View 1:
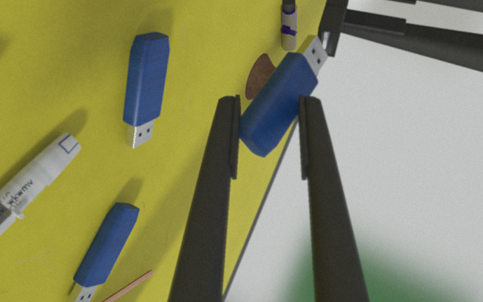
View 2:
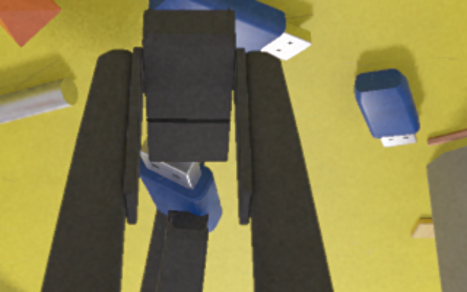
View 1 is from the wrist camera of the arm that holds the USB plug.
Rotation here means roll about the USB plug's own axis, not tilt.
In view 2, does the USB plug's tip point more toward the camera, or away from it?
toward

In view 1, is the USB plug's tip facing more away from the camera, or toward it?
away

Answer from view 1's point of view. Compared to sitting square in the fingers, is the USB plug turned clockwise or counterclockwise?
counterclockwise

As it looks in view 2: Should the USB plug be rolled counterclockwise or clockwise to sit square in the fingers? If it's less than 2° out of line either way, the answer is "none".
counterclockwise

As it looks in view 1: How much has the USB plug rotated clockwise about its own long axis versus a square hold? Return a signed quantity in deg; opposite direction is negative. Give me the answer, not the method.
-33

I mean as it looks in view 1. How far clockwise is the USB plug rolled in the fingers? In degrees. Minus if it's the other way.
-33
